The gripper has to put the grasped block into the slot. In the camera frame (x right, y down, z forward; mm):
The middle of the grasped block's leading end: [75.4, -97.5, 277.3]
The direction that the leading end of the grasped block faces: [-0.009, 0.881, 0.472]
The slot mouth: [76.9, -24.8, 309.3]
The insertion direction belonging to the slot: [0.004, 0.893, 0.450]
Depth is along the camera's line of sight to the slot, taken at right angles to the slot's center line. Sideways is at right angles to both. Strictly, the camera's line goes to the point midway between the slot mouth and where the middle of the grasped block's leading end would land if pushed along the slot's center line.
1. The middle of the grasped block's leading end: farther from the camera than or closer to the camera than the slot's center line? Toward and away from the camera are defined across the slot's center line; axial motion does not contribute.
farther
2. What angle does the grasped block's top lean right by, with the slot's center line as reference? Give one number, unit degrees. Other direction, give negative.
1
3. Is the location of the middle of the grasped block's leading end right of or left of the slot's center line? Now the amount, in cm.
0.22 cm left
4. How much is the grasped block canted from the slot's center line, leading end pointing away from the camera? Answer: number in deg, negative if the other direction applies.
1
